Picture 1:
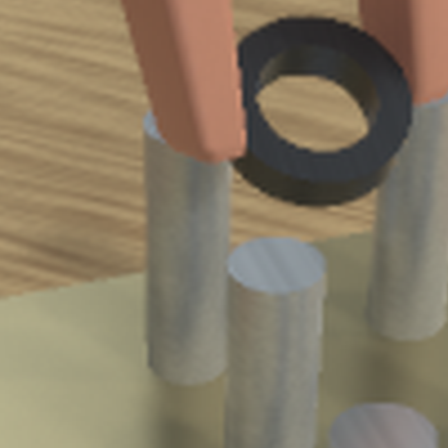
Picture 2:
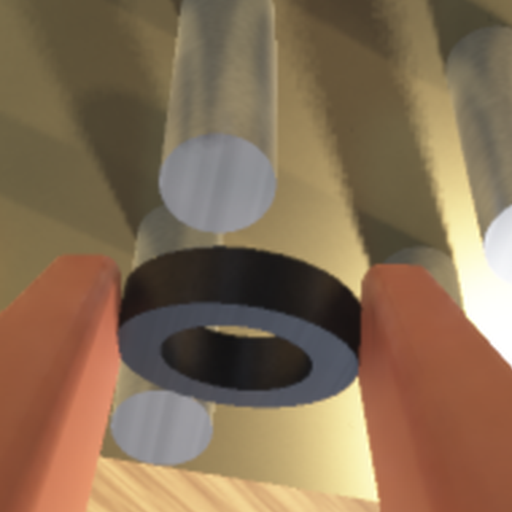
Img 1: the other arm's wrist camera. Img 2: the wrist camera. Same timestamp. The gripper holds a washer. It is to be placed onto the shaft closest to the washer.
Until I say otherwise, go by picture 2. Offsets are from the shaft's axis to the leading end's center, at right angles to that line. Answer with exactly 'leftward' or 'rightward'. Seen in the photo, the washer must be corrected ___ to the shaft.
leftward
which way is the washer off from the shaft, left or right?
right
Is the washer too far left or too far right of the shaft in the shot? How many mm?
Right, 2.7 mm
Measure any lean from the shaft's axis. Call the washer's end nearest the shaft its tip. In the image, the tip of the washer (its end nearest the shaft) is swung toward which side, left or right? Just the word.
right
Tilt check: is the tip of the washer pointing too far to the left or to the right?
right
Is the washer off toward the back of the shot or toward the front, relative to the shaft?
Toward the back
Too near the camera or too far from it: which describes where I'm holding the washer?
Too far from it.
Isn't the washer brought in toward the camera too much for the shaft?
No
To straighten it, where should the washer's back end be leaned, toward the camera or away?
It should be leaned toward the camera.
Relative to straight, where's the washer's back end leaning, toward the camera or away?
It's leaning away from the camera.
